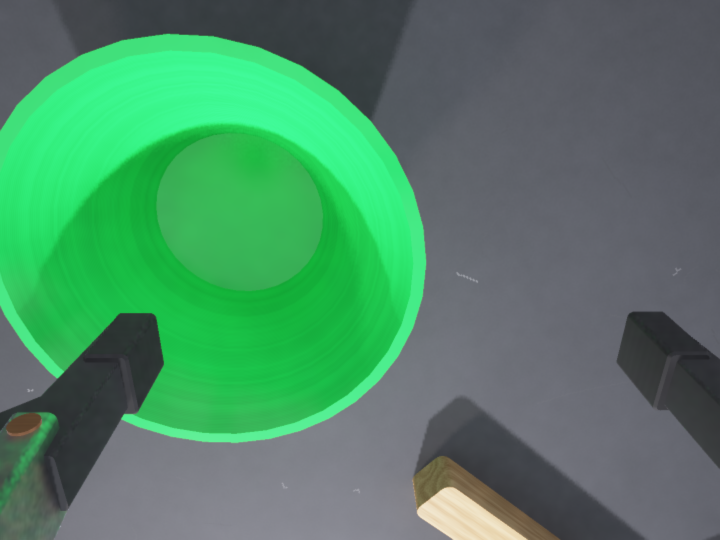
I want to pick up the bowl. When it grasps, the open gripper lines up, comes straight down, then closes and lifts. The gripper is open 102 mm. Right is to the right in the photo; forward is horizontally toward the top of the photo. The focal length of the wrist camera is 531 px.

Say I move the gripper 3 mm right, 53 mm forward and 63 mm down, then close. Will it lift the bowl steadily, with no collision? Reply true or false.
false
